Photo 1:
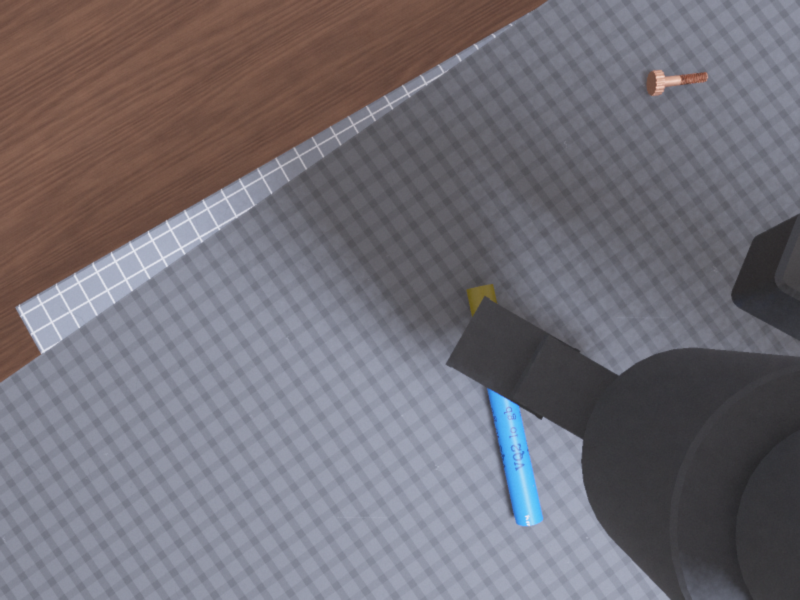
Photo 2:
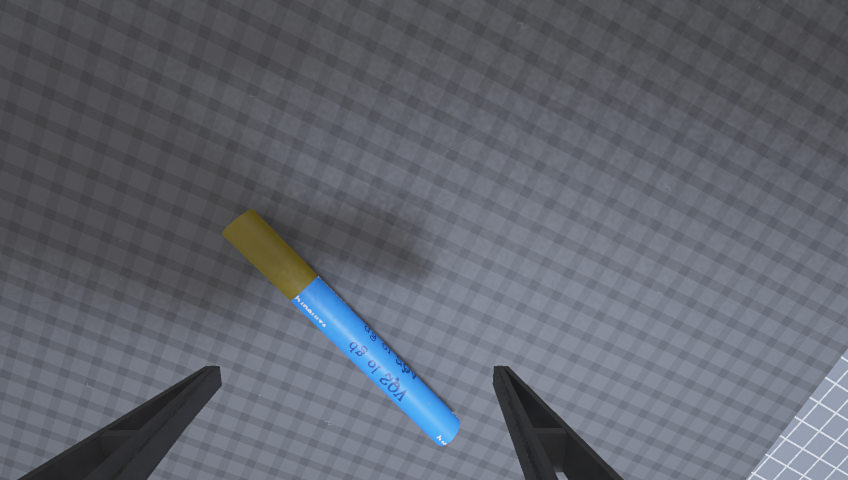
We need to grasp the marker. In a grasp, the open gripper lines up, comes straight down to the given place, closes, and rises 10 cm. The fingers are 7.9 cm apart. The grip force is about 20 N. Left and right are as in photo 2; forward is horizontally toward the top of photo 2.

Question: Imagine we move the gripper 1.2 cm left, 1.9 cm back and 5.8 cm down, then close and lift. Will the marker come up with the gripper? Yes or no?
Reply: No
